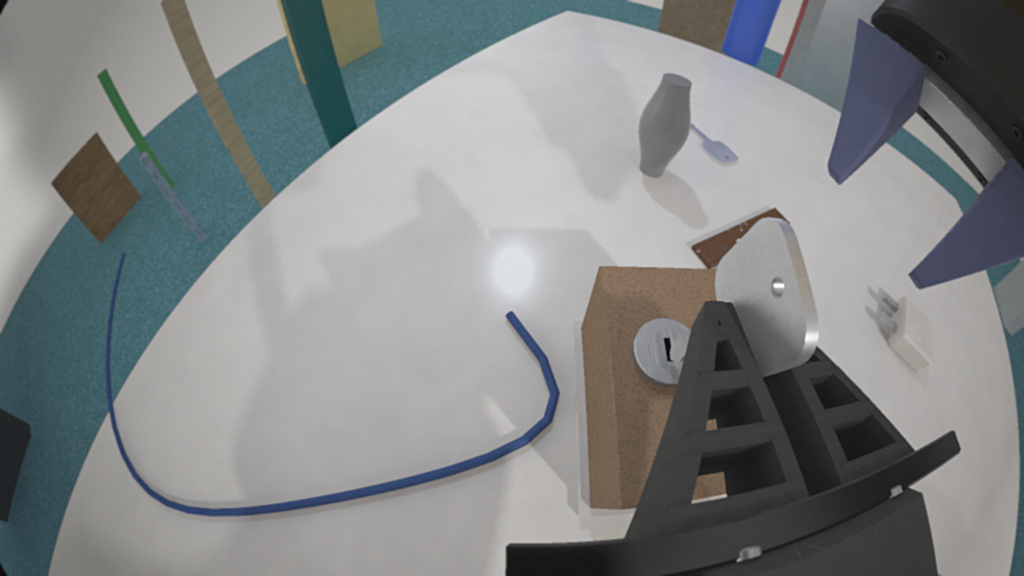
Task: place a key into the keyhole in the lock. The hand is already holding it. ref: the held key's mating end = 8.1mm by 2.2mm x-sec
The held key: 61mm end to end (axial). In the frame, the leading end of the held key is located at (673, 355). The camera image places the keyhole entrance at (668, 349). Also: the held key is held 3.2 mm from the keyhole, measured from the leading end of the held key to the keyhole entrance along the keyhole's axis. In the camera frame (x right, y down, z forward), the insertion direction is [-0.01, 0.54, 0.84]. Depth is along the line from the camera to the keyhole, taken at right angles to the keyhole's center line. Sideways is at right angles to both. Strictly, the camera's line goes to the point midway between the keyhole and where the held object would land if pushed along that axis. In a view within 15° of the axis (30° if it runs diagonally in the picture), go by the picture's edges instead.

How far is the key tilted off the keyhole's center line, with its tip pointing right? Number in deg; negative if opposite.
-8
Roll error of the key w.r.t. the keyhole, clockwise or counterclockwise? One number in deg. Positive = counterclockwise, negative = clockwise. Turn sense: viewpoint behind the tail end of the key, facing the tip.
0
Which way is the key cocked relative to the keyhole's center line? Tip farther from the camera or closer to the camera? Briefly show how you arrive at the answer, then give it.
Tip at (673, 355)
50 mm back along its center line: (766, 298)
If it were straight, that would be at (753, 256)
The difference has a component of 20.7 px closer to the camera
At about 3.28 px/mm, that's 20.7 / 3.28 = 6.3 mm
Its tail end leans asin(6.3 / 50) = 7° that way, so its tip points farther from the camera
Final answer: farther
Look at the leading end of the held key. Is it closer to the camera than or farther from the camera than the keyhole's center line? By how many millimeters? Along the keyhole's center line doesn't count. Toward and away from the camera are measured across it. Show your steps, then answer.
Tip at (673, 355), keyhole at (668, 349)
Gap along the axis ≈ 3.2 mm
Pushed straight in, it lands at (670, 359)
Its miss has a component of 6.8 px closer to the camera
Scale that way ≈ 2.68 px/mm
Offset = 6.8 / 2.68 = 2.5 mm
Final answer: closer, 2.5 mm
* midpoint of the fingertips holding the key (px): (730, 313)
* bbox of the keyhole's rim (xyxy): [663, 337, 674, 361]
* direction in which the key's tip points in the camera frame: [-0.01, 0.38, 0.93]
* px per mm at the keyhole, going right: 3.0
